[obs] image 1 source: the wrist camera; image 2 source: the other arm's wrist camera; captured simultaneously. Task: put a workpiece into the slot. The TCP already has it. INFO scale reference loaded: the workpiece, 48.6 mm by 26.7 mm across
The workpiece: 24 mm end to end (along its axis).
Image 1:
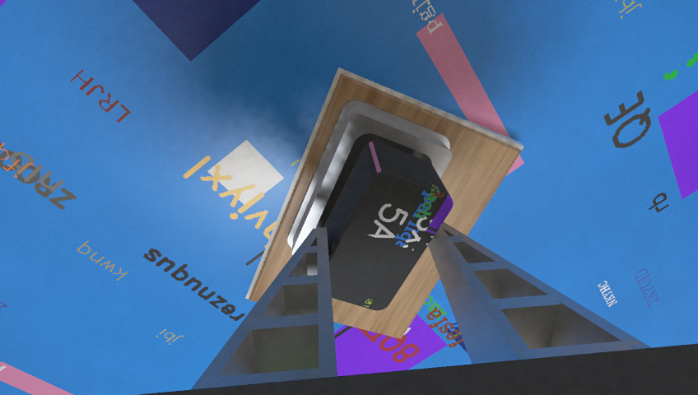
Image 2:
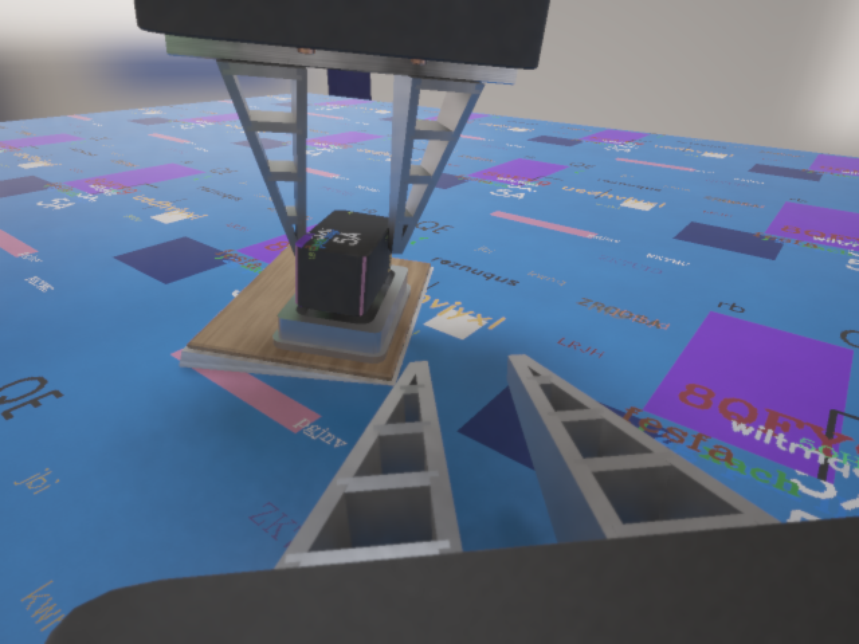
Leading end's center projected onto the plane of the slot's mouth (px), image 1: [371, 207]
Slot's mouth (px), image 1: [368, 206]
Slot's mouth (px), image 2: [349, 289]
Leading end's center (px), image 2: [346, 286]
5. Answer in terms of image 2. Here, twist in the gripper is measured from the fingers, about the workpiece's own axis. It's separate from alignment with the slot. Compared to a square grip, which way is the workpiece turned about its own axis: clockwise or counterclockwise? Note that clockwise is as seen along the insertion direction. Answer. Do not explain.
Clockwise
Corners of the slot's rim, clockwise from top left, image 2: [332, 260], [397, 269], [370, 326], [291, 313]
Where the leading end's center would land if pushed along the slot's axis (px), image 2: [346, 289]
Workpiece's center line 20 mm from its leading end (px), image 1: [379, 241]
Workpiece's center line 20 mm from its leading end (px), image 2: [349, 239]
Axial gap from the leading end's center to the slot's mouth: 1.1 mm
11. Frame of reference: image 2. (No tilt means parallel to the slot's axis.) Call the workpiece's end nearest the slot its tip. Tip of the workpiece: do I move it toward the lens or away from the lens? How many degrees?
Away from the lens, 1.8°
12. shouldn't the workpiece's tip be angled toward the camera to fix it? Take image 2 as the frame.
no
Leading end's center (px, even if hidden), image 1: [372, 209]
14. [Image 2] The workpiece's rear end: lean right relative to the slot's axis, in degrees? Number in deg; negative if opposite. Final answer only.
1.1
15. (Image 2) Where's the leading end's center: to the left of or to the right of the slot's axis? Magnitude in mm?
Left, 1.3 mm
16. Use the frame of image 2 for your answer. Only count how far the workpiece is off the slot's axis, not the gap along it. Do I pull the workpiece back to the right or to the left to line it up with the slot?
right
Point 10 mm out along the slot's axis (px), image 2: [350, 266]
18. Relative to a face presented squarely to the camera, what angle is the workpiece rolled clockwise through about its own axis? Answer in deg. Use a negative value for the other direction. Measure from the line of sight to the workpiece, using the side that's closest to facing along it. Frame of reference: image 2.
15.4
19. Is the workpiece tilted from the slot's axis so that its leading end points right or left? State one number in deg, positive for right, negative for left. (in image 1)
1.7
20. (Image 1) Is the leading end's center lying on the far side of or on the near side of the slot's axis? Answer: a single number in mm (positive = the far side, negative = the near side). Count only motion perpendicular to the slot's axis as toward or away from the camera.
0.7
